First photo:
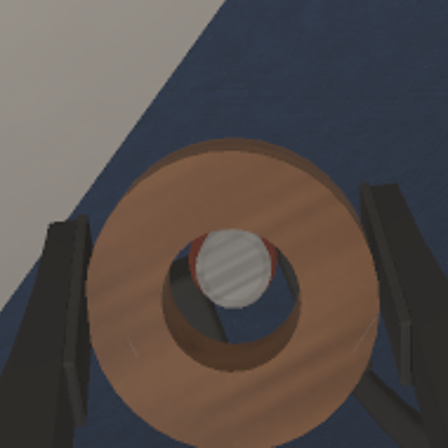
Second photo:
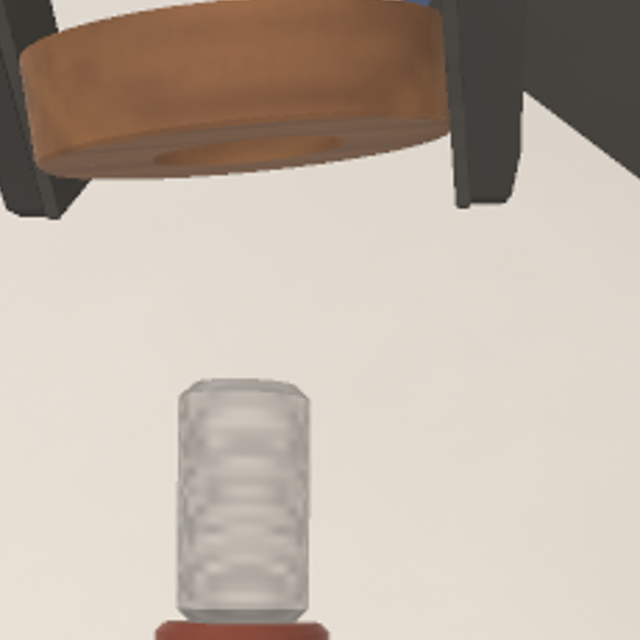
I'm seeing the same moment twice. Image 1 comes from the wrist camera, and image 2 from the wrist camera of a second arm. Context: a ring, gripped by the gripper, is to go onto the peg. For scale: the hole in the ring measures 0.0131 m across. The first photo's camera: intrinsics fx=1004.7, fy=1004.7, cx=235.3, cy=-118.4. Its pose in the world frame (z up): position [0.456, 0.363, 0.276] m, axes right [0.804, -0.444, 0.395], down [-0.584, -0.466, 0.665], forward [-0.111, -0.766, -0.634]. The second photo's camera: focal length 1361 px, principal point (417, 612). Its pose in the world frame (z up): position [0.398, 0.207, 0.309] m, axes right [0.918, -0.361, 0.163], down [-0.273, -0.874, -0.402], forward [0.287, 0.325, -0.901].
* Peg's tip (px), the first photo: (233, 268)
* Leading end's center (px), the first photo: (234, 276)
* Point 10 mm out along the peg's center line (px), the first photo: (234, 276)
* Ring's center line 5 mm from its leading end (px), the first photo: (232, 294)
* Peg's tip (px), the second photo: (245, 386)
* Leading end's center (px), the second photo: (250, 151)
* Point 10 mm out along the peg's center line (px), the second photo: (246, 234)
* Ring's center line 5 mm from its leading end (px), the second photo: (240, 72)
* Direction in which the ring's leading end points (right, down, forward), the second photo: [0.10, 0.97, 0.22]
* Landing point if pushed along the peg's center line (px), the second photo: (247, 387)
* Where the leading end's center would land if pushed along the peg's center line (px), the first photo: (233, 264)

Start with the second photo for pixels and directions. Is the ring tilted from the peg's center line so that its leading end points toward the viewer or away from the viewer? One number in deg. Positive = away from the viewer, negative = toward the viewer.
11

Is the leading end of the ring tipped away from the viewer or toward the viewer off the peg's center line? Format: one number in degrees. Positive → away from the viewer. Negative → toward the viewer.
11

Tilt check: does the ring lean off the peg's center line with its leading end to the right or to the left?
Right
